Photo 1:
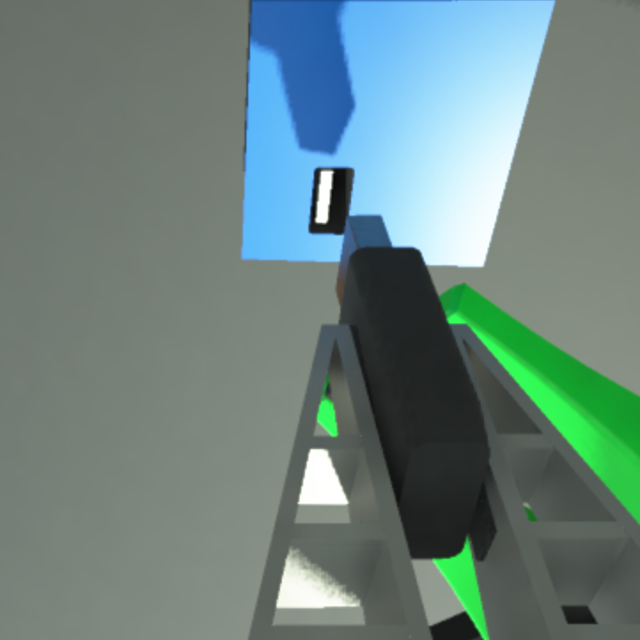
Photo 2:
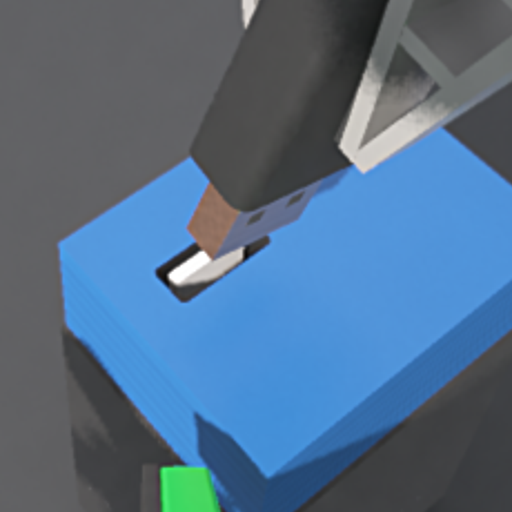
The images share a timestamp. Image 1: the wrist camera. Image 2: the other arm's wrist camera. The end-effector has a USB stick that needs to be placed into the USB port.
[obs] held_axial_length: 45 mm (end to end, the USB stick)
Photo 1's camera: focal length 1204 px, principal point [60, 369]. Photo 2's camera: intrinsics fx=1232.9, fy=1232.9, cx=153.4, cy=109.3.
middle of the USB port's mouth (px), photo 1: [330, 201]
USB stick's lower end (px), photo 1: [357, 253]
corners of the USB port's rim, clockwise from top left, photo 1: [314, 166], [355, 167], [346, 235], [307, 233]
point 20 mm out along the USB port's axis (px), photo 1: [331, 313]
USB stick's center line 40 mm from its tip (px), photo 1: [426, 466]
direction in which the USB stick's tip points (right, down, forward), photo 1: [0.01, -0.64, 0.77]
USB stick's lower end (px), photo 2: [242, 224]
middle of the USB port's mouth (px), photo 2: [213, 256]
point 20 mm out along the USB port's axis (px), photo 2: [223, 143]
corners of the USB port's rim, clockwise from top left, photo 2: [151, 271], [241, 209], [273, 241], [183, 305]
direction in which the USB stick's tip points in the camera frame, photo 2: [-0.27, 0.63, 0.73]
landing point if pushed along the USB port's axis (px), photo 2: [236, 275]
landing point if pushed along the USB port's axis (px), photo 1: [356, 200]

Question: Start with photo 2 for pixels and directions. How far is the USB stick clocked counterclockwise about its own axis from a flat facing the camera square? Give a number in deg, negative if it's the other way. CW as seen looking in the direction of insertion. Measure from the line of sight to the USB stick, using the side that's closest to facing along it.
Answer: -28

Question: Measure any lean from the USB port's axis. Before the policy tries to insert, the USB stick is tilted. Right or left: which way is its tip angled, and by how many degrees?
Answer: Left, 15 degrees

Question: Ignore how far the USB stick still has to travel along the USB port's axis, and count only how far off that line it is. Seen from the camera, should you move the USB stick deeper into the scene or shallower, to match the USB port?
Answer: Deeper

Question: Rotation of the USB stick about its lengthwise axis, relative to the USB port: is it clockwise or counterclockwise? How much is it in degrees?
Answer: clockwise, 3°

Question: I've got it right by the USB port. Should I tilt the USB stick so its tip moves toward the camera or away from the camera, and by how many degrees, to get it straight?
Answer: Tip away from the camera, 4°

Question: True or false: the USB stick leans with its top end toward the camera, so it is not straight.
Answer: False

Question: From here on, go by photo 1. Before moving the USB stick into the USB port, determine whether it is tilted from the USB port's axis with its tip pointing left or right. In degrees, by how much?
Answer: left, 9°

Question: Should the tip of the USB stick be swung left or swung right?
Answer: It should be swung right.
